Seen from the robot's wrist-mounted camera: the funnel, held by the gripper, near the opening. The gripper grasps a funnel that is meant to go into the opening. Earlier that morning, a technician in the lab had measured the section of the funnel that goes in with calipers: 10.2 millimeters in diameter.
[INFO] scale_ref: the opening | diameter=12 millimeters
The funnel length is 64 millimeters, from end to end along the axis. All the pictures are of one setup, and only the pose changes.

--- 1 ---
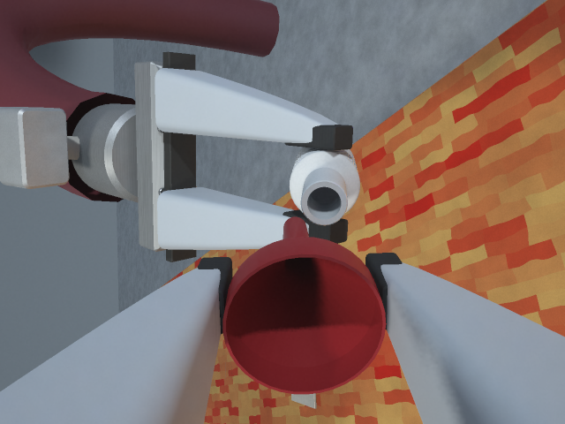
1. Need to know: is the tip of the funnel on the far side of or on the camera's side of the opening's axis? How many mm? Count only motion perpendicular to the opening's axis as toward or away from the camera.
10 mm to the far side
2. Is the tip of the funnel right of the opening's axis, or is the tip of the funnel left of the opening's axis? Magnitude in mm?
9 mm left

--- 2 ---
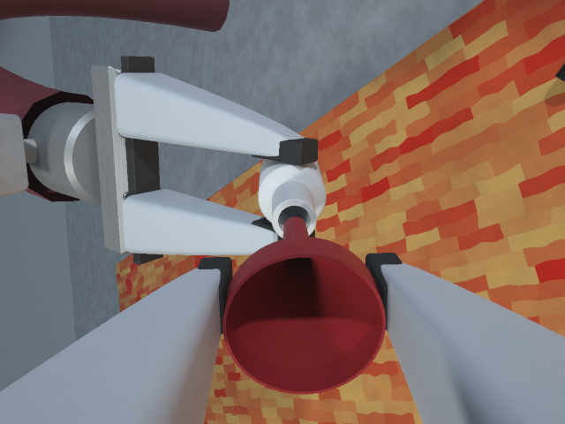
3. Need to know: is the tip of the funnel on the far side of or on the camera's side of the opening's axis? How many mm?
0 mm
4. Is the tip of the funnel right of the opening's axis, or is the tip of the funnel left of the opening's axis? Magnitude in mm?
0 mm

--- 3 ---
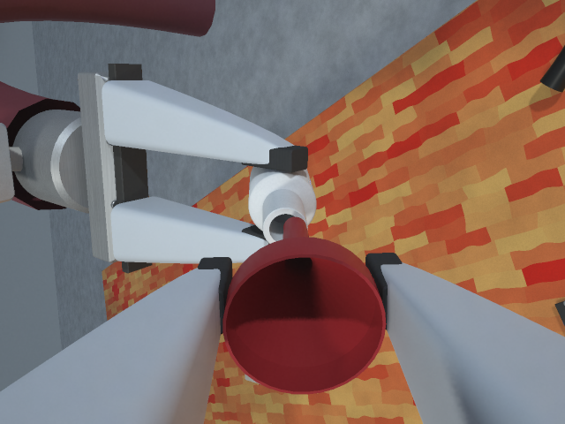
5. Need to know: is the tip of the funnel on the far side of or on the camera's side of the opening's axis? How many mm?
2 mm to the camera's side
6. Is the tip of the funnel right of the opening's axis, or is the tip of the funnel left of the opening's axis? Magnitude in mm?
3 mm right

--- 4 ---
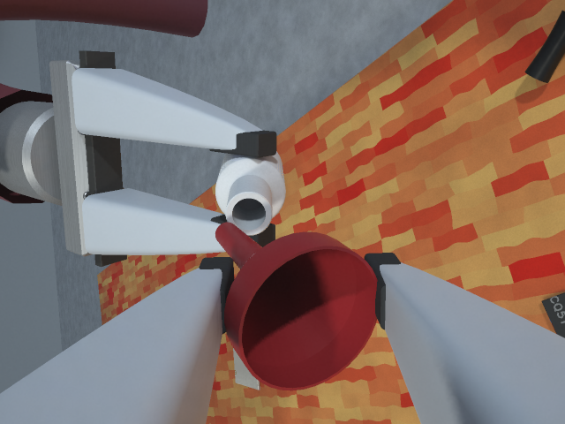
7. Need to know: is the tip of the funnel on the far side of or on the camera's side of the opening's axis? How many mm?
7 mm to the far side
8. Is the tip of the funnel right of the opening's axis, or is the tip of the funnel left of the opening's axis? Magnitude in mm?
7 mm left

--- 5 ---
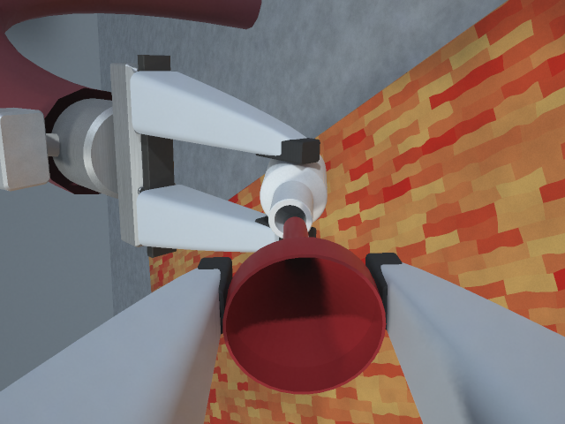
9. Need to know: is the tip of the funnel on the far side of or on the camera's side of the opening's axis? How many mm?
1 mm to the camera's side
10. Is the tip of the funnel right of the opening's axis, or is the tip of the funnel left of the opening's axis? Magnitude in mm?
2 mm right
